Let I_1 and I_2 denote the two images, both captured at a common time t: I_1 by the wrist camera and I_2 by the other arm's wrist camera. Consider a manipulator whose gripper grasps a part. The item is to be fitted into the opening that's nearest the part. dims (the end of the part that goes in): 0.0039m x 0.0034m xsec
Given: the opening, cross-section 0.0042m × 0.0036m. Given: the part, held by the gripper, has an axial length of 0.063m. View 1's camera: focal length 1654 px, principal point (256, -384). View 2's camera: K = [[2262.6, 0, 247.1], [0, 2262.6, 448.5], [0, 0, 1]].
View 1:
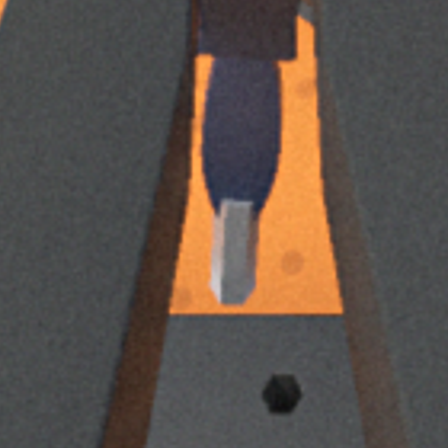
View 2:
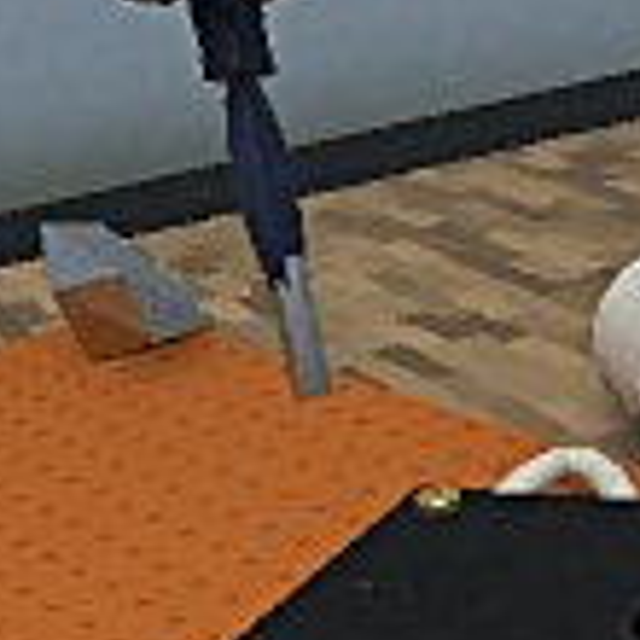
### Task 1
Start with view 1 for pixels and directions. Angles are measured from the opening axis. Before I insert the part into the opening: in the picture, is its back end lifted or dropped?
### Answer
Lifted

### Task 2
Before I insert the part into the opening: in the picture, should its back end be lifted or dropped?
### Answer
Dropped

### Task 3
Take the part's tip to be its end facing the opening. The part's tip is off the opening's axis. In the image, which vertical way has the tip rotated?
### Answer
Down

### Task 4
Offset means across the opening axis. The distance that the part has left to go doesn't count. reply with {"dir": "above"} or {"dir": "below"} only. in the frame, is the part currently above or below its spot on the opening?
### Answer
{"dir": "above"}

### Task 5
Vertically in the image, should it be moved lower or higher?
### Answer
Lower

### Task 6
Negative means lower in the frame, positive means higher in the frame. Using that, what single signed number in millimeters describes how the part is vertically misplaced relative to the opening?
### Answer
+2.3 mm

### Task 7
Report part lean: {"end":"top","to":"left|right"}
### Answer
{"end":"top","to":"right"}

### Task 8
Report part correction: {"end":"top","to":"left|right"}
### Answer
{"end":"top","to":"left"}
